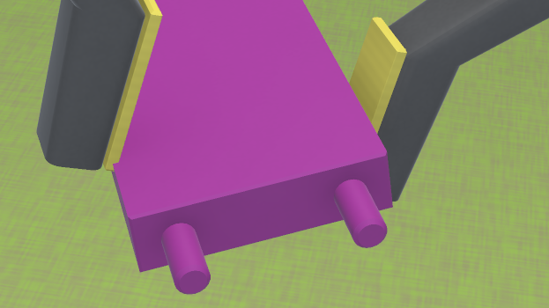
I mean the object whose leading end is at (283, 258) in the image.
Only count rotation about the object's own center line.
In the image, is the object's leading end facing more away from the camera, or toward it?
Toward
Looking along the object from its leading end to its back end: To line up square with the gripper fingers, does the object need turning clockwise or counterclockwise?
Clockwise
